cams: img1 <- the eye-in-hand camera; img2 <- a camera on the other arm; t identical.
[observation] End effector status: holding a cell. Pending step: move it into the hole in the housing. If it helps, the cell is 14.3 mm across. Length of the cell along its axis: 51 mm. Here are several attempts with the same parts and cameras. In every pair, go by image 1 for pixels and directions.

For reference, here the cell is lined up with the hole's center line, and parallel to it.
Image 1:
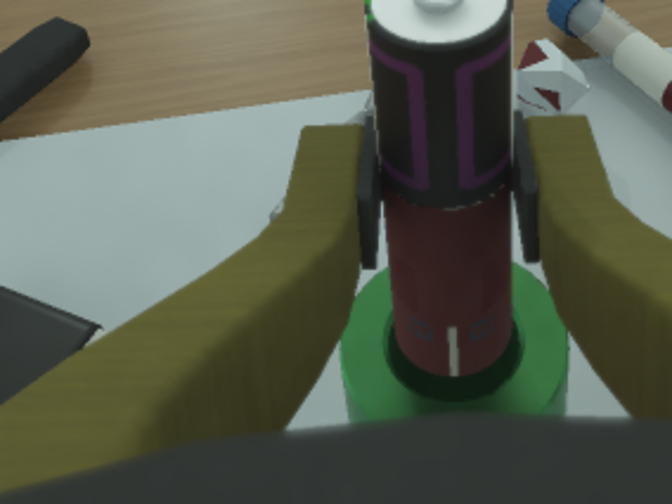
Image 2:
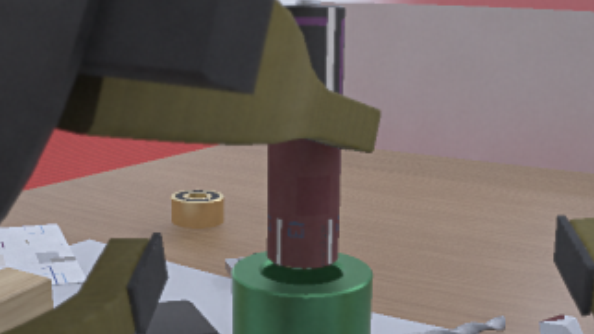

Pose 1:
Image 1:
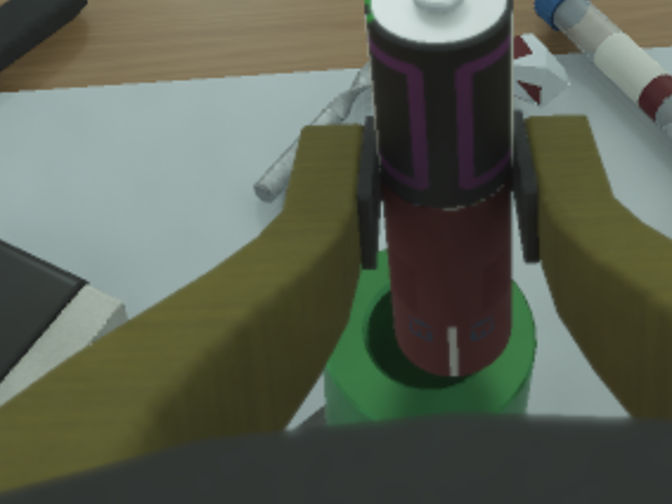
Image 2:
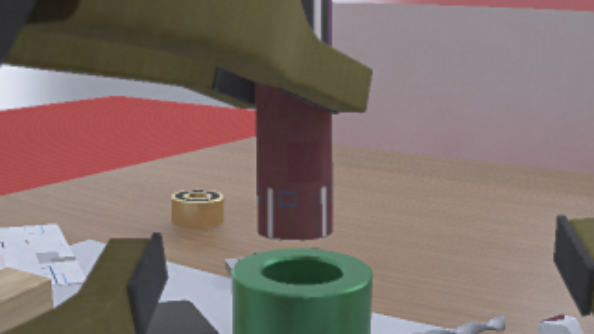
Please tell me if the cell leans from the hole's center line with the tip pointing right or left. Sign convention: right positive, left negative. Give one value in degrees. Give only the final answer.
4
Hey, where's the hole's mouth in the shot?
[429, 328]
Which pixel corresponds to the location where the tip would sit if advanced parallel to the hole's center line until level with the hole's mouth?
[449, 368]
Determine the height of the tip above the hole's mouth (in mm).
9

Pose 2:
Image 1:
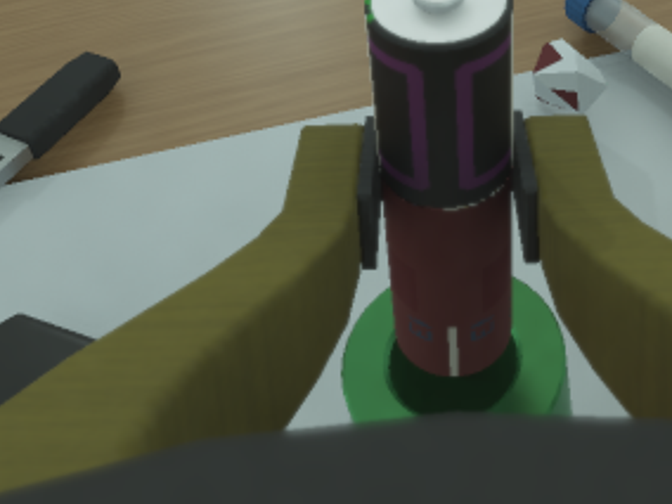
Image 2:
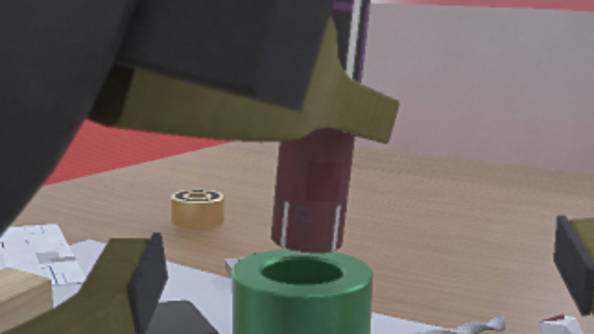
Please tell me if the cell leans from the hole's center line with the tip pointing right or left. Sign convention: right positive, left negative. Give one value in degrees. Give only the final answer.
-6
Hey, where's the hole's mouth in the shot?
[452, 355]
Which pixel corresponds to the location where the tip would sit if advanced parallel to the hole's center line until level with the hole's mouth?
[459, 355]
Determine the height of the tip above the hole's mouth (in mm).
6

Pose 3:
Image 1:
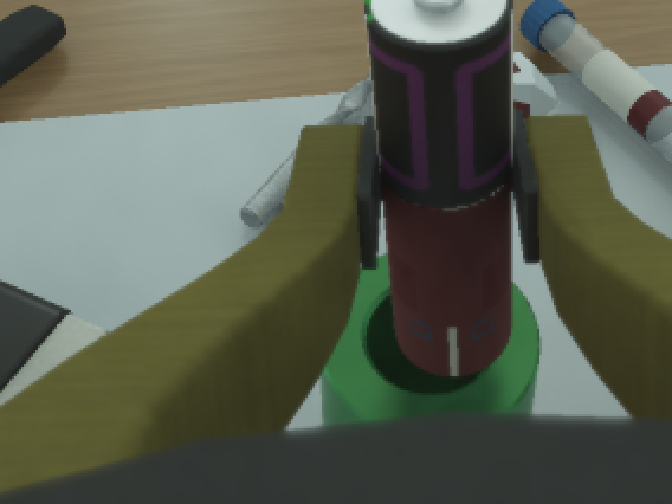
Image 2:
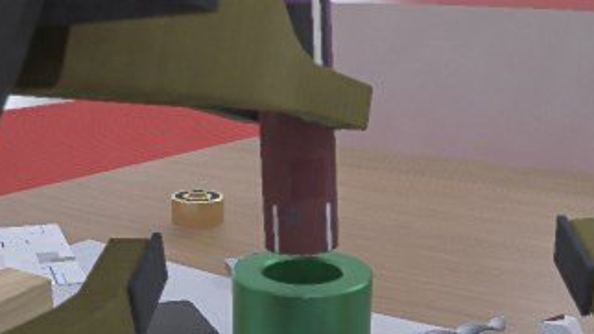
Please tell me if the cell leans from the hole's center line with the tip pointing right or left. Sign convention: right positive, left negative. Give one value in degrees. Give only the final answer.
4
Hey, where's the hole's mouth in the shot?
[429, 332]
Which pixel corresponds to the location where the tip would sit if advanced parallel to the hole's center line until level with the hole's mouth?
[451, 356]
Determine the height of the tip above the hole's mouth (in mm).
6

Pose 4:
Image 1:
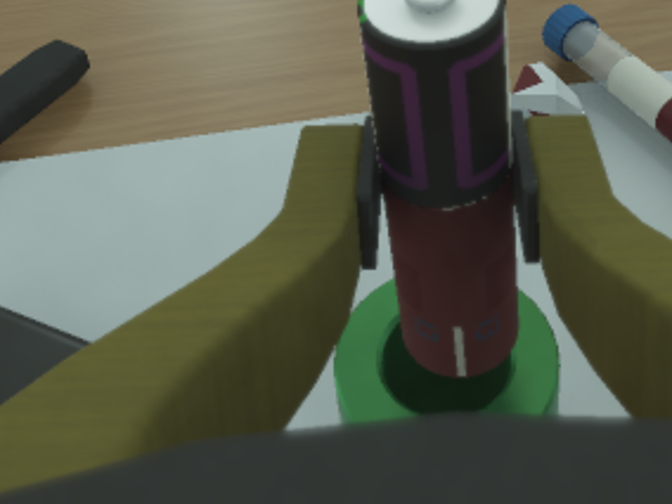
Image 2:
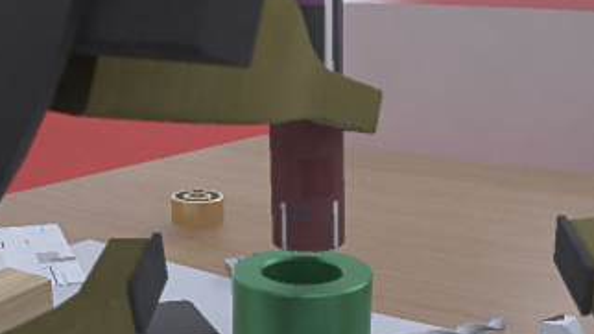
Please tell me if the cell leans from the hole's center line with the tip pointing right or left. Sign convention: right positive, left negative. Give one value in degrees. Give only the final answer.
2
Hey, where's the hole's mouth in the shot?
[446, 355]
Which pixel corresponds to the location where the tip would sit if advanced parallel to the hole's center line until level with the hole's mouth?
[461, 357]
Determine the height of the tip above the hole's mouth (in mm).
6
